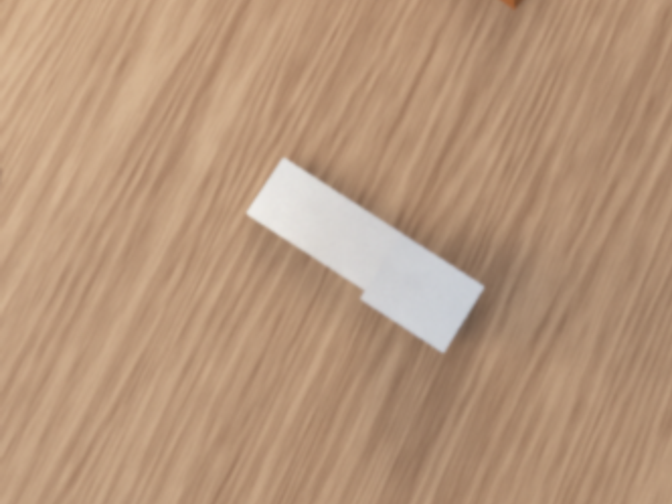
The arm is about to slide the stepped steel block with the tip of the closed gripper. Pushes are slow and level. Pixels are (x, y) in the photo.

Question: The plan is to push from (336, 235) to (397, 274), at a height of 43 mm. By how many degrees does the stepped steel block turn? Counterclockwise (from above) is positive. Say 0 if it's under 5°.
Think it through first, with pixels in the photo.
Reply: In the photo, it goes mostly right.
The center of mass is at (393, 269).
The push's line passes through the center of mass.
Pushing right, through the center of mass, slides it with almost no turn.
Answer: 0
